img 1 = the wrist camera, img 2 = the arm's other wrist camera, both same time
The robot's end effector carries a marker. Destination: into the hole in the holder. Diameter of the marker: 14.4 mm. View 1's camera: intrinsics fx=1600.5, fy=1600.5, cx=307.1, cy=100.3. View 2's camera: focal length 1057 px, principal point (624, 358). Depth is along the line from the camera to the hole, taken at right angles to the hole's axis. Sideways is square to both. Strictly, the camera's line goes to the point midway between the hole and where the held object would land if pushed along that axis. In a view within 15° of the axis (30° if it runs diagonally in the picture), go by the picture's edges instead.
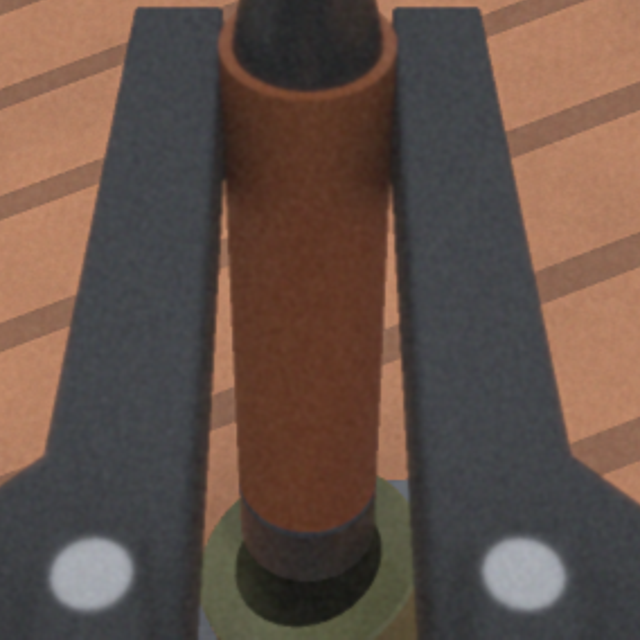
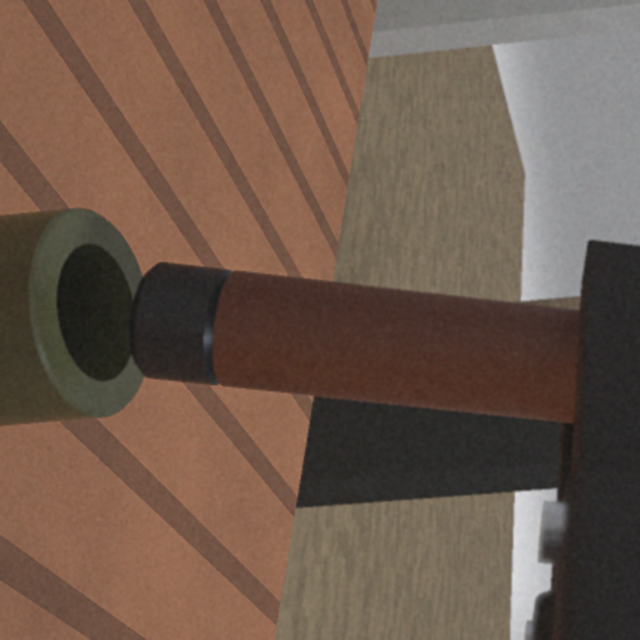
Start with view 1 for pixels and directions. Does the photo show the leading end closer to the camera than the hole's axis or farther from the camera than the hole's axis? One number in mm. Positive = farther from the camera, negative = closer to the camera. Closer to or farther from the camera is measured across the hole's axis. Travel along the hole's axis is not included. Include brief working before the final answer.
View 1: leading end at (307, 527), hole at (307, 558)
View 2: leading end at (148, 319), hole at (98, 312)
Let g be the gap along the axis, d the offset away from view 1's camera, and s the offset to the right in view 1
s ≈ 1.3 mm
In view 1 it looks 2.8 mm out along the axis: 0.59 g + 0.81 d = 2.8
In view 2 it looks 5.4 mm out along the axis: 0.87 g + 0.28 d + 0.42 s = 5.4
Solving: g = 5.8 mm, d = -0.8 mm
Final answer: -0.8
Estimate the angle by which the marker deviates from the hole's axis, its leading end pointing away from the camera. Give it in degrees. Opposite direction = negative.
5
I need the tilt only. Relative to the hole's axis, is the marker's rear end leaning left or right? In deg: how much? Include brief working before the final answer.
Leading end at (307, 527)
50 mm back along its center line: (307, 194)
If it were straight, that would be at (165, 206)
The difference has a component of 133.3 px right
At about 11.4 px/mm, that's 133.3 / 11.4 = 11.7 mm
Its rear end leans asin(11.7 / 50) = 14° that way, so its leading end points left
Final answer: 14° right
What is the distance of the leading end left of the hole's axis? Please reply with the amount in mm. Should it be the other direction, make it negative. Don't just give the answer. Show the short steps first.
Leading end at (307, 527), hole at (307, 558)
Gap along the axis ≈ 5.8 mm
Pushed straight in, it lands at (320, 557)
Its miss has a component of 11.9 px right
Scale that way ≈ 9.13 px/mm
Offset = 11.9 / 9.13 = 1.3 mm
Final answer: -1.3
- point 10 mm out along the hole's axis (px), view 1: (284, 505)
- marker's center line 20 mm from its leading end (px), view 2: (315, 337)
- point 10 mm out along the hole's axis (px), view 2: (178, 305)
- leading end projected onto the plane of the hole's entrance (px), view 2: (103, 323)
